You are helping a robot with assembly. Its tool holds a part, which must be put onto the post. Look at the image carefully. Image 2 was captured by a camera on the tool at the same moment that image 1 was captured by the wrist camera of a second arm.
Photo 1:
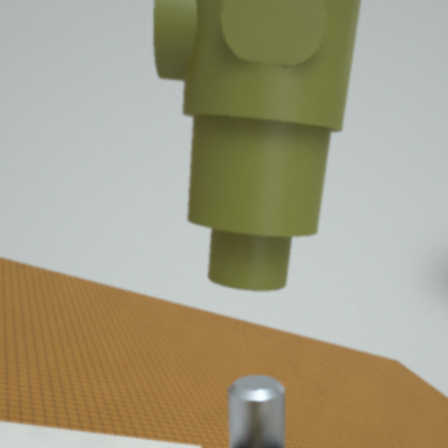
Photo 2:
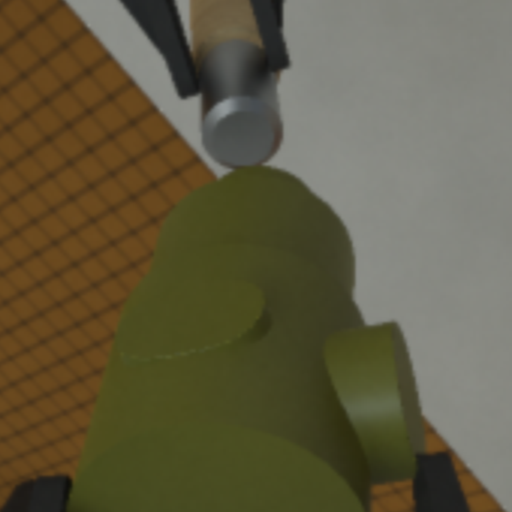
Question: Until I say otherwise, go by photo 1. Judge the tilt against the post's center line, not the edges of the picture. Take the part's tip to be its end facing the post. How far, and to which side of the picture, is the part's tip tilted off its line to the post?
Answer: 7° to the left
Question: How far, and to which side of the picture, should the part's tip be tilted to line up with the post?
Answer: 7° to the right
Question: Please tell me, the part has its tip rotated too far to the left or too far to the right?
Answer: Too far to the left.
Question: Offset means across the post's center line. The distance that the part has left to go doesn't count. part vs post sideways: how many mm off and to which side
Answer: 2 mm, left
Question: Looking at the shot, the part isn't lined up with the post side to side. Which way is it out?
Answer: Left
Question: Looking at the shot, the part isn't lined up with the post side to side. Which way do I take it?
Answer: Right
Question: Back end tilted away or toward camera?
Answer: toward
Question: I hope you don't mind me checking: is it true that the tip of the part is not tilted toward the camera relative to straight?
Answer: Yes
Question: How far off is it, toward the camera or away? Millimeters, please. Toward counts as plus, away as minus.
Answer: -1 mm
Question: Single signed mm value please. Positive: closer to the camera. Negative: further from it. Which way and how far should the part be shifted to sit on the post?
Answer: 1
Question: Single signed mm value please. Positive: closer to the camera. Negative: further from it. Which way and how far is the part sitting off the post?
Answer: -1
